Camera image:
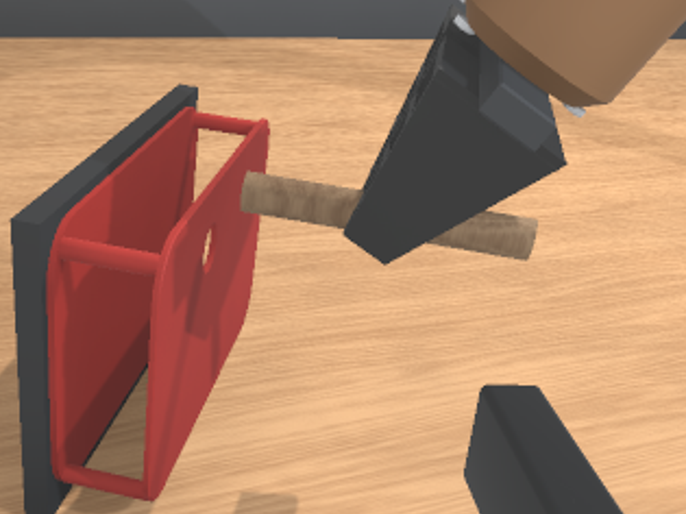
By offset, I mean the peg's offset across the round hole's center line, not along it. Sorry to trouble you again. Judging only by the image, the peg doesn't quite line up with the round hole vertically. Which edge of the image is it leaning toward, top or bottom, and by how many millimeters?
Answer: Top, 15.4 mm
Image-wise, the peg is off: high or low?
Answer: High
